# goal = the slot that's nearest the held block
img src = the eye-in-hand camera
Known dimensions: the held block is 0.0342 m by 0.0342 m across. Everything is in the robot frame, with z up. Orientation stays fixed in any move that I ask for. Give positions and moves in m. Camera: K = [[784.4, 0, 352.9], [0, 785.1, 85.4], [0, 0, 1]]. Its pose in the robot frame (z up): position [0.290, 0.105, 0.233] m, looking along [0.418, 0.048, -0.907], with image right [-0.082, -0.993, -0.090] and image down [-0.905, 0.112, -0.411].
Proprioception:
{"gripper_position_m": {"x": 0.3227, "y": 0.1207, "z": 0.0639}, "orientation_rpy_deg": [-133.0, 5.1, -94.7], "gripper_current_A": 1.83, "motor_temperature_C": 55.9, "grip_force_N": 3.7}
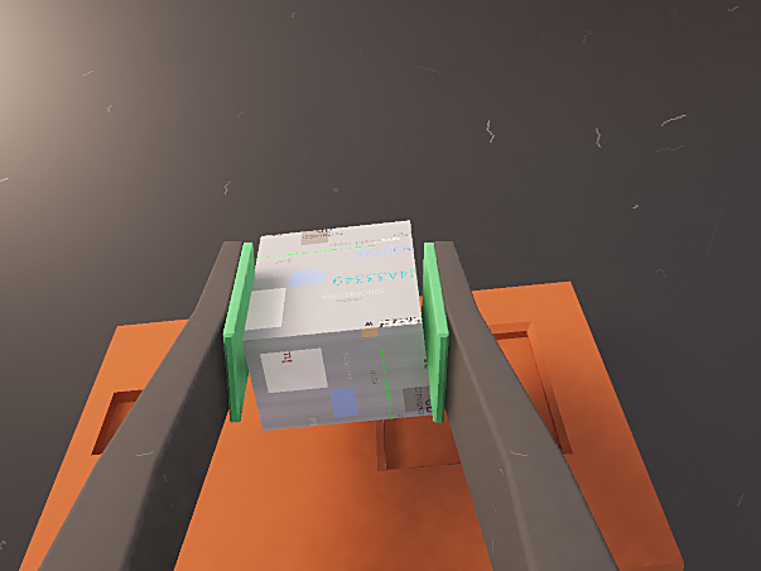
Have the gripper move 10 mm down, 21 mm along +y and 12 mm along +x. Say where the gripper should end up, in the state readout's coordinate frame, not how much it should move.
{"x": 0.3347, "y": 0.1417, "z": 0.0539}
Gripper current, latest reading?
1.83 A
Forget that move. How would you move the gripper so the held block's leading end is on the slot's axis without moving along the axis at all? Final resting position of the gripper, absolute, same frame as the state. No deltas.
{"x": 0.3279, "y": 0.0960, "z": 0.0592}
